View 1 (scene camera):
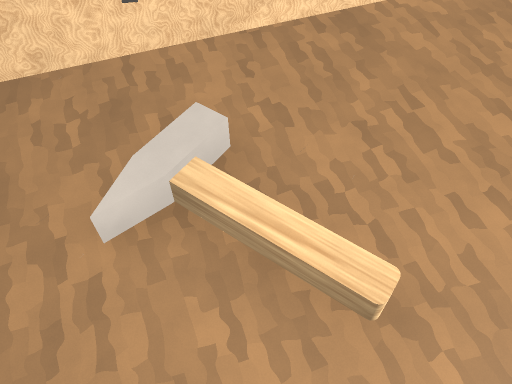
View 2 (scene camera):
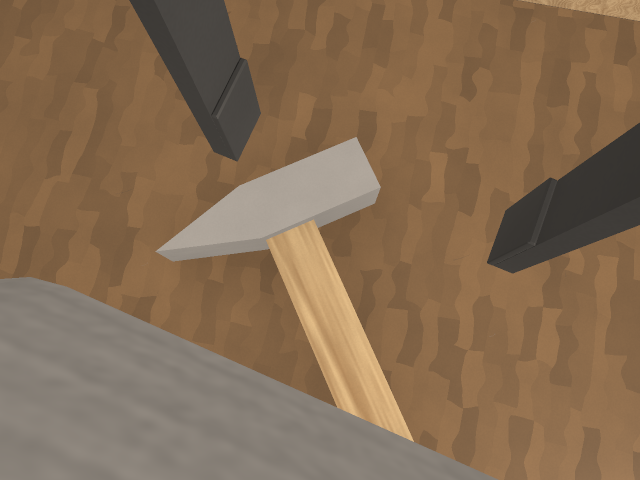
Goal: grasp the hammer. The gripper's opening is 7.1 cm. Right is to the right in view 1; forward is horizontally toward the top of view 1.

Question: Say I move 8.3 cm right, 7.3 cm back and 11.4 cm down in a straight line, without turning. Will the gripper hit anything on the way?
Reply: No.
